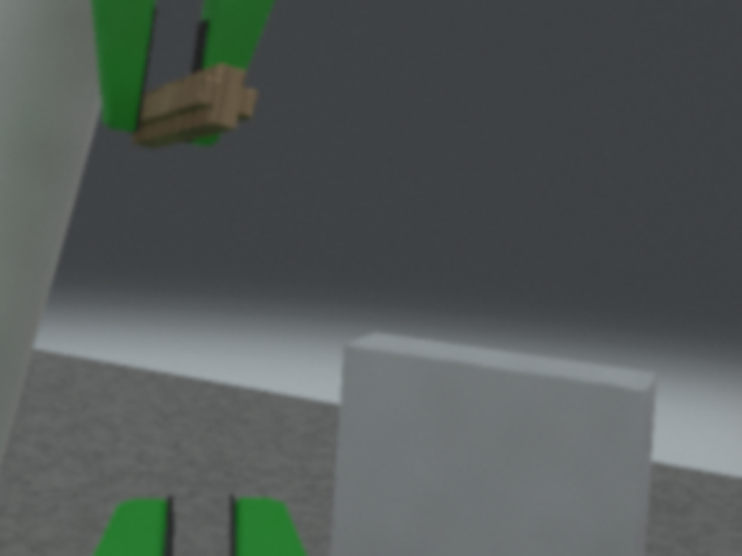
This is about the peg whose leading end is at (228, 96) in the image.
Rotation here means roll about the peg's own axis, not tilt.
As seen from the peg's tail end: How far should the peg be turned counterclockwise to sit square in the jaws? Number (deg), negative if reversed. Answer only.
-4.5
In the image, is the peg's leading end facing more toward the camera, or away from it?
toward
